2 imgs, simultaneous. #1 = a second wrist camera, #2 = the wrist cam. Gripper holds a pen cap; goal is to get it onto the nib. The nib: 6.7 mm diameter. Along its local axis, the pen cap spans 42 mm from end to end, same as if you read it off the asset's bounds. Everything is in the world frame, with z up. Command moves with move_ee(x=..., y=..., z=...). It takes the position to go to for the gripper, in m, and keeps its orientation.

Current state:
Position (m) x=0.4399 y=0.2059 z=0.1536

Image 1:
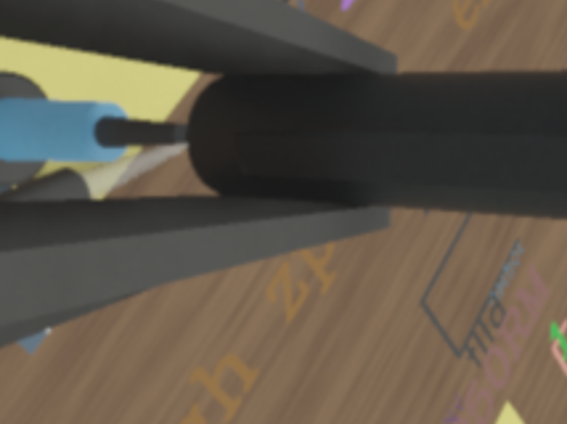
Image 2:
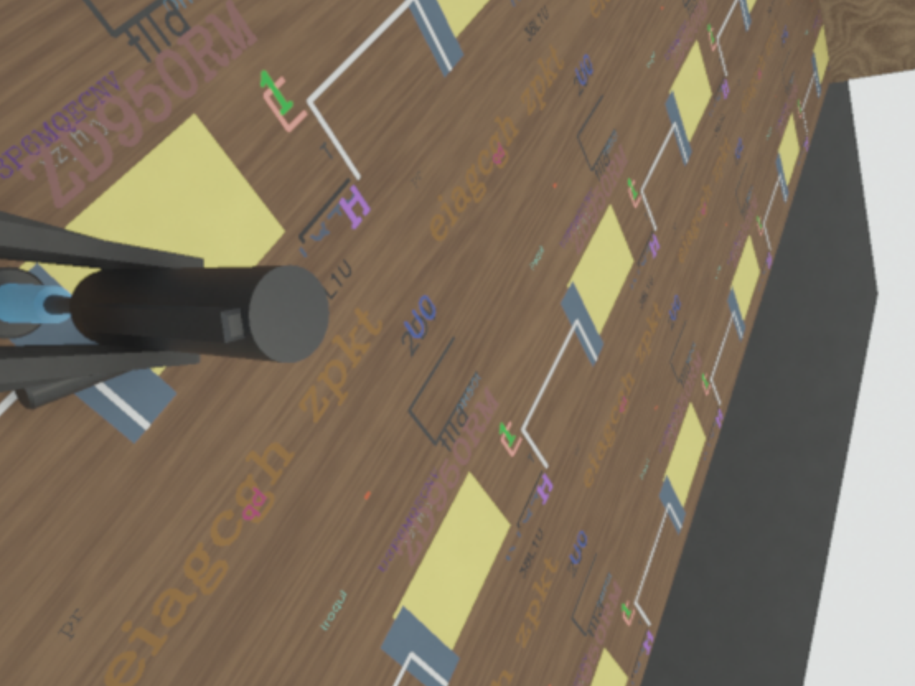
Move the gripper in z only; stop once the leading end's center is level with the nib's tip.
move_ee(x=0.4399, y=0.2059, z=0.1471)
